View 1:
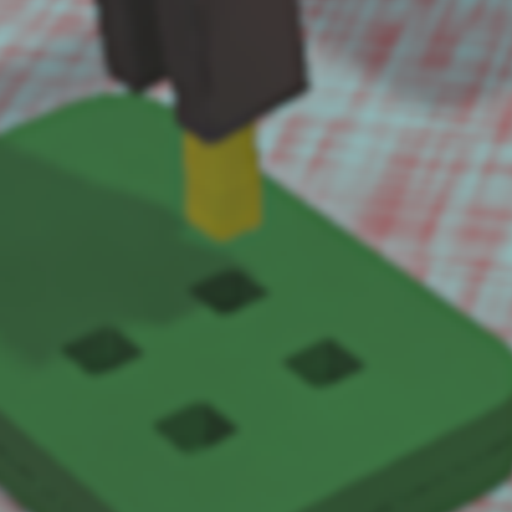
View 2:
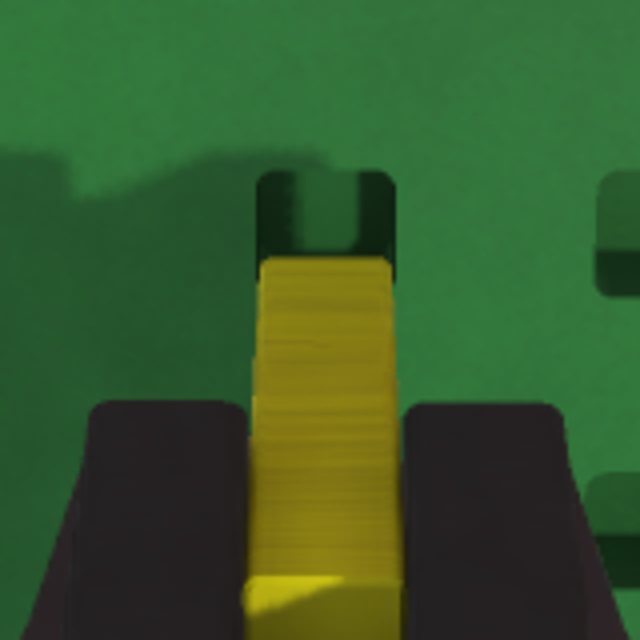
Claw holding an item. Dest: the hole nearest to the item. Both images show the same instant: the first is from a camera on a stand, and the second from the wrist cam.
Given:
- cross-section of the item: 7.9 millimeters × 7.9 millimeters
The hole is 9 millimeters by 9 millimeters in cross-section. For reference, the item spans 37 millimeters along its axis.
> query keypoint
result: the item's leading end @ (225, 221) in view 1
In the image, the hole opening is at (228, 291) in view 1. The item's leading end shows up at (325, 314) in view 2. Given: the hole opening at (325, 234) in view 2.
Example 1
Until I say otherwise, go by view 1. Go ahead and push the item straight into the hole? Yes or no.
Yes. It's lined up and straight, so push it straight in.

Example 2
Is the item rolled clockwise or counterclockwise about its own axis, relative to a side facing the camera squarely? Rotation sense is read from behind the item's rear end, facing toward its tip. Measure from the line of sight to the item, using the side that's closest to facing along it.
Counterclockwise
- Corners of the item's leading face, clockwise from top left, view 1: (185, 219), (230, 199), (264, 223), (219, 244)
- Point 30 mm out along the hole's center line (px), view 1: (220, 111)
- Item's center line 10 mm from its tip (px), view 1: (222, 161)
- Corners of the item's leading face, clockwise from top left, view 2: (259, 254), (391, 255), (390, 373), (260, 372)
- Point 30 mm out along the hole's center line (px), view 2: (325, 459)
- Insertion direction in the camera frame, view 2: [0.04, -0.38, 0.92]
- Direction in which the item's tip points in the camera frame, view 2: [0.04, -0.38, 0.92]
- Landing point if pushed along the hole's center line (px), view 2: (325, 234)
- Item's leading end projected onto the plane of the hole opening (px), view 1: (228, 291)

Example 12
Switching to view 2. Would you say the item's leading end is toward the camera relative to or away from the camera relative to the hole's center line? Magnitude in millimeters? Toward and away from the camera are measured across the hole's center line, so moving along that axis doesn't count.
0.0 mm
